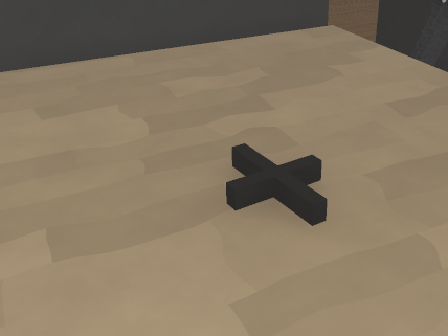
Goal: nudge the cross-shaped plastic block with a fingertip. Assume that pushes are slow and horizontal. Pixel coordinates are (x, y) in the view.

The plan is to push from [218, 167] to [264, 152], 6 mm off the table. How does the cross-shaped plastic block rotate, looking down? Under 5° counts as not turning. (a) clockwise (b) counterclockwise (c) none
a
